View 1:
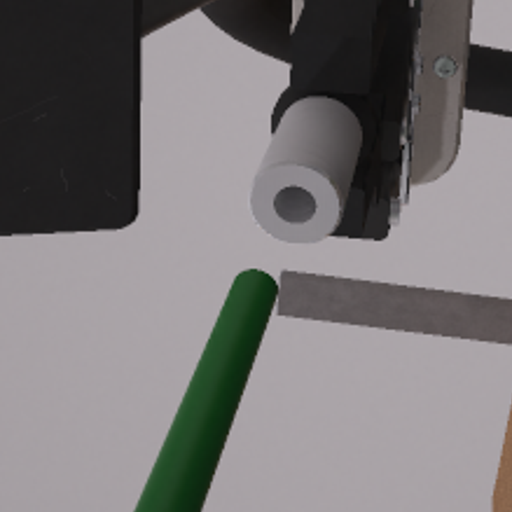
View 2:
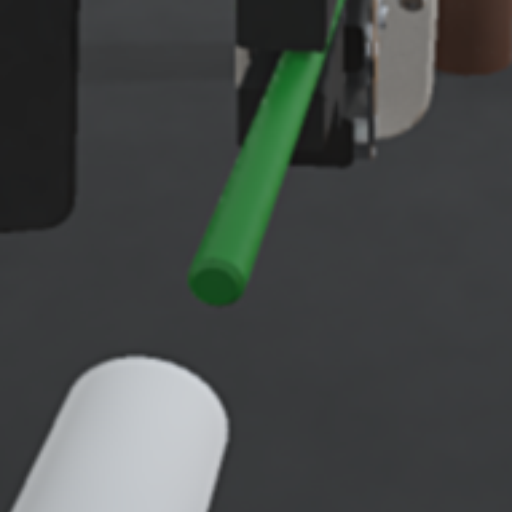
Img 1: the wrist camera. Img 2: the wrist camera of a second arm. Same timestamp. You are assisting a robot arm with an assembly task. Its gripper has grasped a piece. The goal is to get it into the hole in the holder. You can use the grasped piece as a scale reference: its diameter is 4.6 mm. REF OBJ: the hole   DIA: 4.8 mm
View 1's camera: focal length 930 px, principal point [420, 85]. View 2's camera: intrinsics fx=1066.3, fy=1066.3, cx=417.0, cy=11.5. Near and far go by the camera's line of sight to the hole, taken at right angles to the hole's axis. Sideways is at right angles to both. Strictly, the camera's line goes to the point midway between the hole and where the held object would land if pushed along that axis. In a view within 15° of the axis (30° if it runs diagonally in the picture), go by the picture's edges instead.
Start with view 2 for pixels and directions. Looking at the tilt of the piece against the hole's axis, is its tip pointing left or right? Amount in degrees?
left, 1°
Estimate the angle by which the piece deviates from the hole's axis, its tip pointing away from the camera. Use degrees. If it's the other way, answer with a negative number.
1
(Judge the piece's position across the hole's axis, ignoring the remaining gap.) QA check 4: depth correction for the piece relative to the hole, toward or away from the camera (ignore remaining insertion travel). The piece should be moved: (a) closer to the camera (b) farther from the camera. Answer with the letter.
b
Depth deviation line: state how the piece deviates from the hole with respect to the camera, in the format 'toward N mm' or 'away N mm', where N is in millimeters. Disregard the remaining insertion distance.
toward 1.8 mm
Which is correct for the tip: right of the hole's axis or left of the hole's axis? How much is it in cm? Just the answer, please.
right, 0.12 cm
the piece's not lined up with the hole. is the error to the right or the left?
to the right
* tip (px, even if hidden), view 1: [256, 285]
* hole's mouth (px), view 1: [294, 205]
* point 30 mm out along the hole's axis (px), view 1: [227, 389]
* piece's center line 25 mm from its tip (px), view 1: [178, 486]
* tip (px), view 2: [214, 286]
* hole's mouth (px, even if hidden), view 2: [147, 419]
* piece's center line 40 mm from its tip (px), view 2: [299, 68]
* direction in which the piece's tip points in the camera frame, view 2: [-0.06, 0.38, -0.92]
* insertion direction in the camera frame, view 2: [-0.04, 0.36, -0.93]
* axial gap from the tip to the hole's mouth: 1.31 cm
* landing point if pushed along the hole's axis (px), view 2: [172, 405]
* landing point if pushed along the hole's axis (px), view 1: [282, 217]
